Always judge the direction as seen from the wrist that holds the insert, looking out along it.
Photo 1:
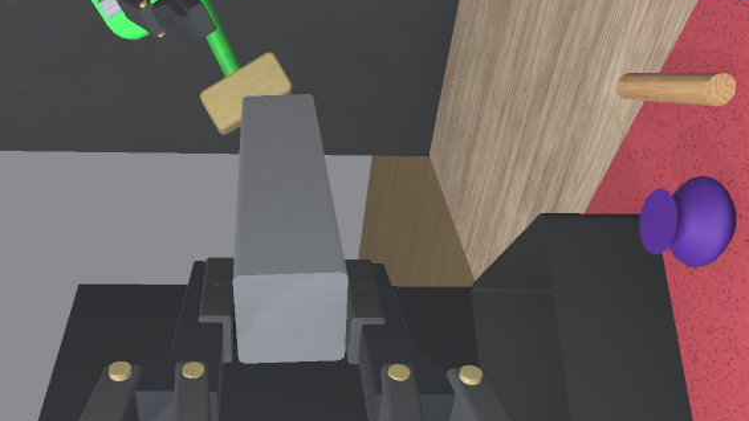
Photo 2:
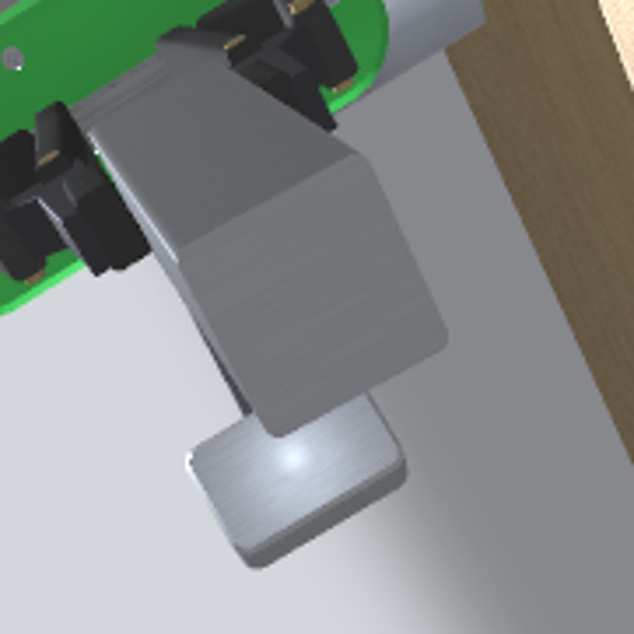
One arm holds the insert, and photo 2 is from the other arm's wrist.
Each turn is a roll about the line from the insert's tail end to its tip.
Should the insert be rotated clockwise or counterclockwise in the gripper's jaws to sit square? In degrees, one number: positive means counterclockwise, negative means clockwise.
-3
